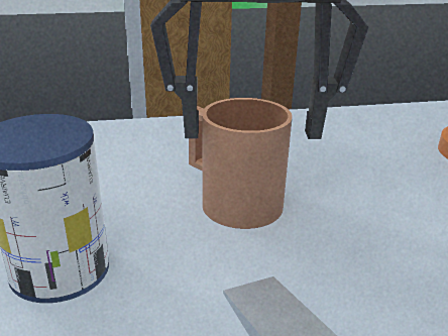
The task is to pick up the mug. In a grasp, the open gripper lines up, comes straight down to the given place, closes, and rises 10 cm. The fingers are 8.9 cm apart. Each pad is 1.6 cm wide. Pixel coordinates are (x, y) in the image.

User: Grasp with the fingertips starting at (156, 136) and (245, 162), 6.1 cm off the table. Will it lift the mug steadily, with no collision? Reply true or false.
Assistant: false
